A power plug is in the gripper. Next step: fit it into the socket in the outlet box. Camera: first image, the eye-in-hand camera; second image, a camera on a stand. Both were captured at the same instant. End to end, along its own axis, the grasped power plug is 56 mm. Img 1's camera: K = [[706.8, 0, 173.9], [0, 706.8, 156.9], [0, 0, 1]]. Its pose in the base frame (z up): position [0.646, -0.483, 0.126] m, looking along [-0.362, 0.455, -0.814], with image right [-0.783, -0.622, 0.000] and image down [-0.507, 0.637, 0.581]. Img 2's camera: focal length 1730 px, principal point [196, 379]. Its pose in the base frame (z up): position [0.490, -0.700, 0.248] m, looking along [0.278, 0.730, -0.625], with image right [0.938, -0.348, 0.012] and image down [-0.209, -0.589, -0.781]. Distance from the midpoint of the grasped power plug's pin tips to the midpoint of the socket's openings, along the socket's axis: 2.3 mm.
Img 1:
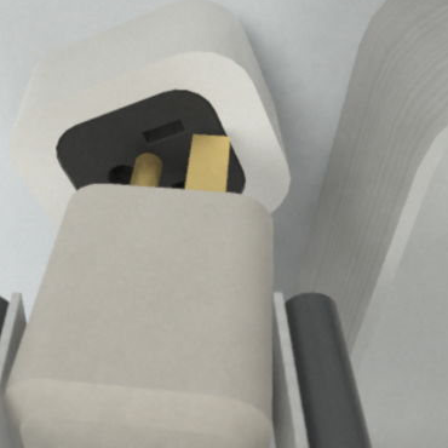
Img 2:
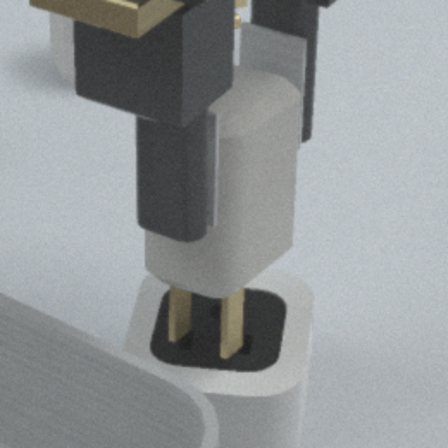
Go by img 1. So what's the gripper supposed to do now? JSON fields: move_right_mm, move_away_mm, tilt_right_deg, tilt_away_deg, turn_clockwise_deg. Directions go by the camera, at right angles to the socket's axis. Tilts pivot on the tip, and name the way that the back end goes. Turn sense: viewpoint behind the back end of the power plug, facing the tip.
{"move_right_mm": -5.3, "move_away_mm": 2.8, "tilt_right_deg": 6, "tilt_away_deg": -4, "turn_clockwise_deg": -23}
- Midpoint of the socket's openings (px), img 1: [152, 168]
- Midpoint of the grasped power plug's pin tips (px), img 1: [181, 164]
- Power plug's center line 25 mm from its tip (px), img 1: [164, 269]
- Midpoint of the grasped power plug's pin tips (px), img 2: [217, 334]
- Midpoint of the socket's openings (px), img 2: [219, 326]
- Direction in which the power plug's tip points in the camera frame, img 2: [-0.02, 0.85, 0.52]
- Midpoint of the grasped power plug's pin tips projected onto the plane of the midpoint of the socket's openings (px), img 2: [217, 343]
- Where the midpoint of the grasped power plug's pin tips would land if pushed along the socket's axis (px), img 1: [181, 156]
